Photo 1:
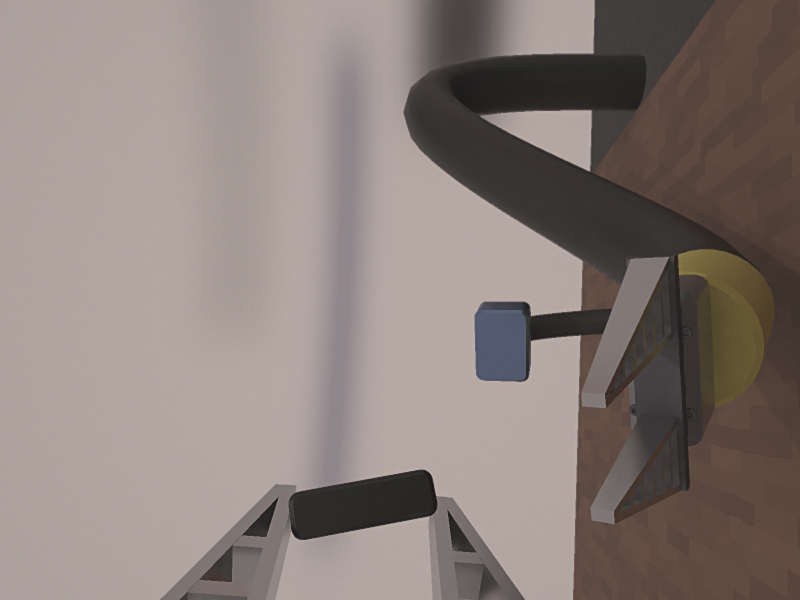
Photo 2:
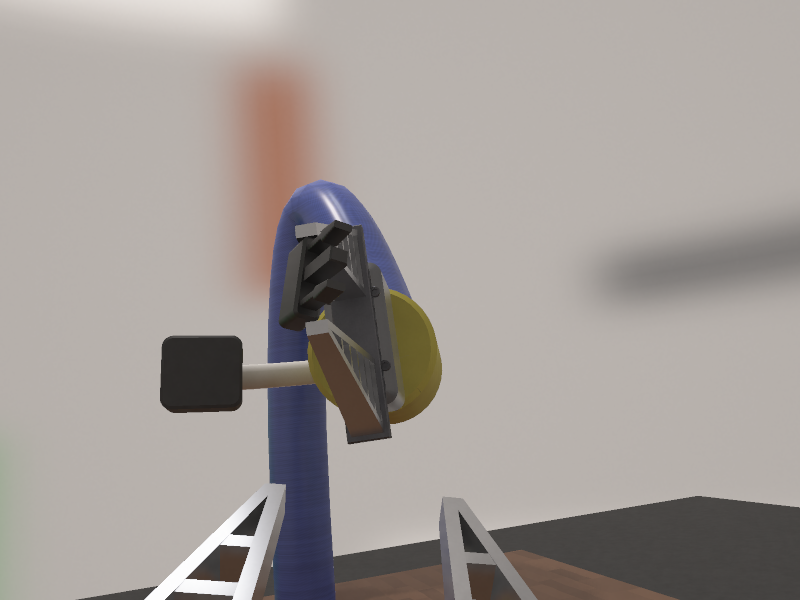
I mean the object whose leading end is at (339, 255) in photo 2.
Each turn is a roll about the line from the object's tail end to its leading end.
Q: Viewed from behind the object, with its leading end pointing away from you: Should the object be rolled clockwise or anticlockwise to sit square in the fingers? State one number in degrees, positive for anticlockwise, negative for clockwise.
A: -14

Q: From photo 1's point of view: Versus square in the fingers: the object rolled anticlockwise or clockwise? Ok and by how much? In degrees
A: 14 deg anticlockwise
